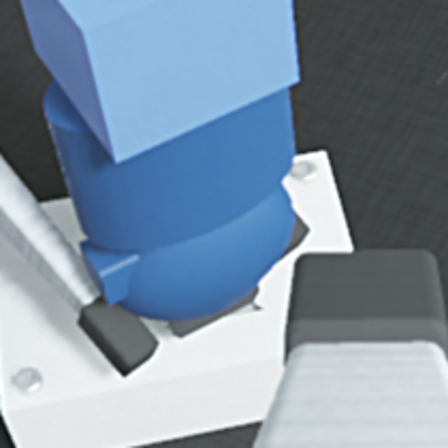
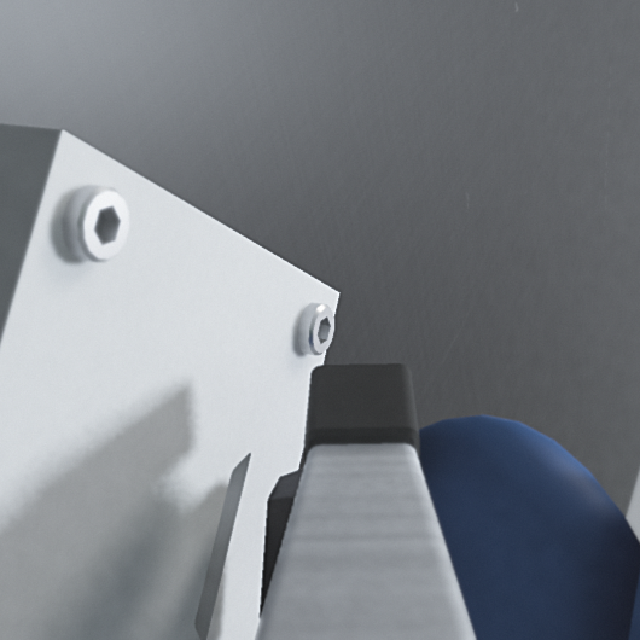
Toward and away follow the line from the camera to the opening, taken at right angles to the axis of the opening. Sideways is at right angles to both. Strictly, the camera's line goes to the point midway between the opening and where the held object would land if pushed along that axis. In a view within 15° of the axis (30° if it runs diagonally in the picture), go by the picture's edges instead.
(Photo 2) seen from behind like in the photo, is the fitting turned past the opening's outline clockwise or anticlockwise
anticlockwise

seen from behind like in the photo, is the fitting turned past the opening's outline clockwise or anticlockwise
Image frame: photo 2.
anticlockwise

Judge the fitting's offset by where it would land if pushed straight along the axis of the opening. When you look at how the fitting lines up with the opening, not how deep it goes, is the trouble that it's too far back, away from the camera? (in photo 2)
Yes
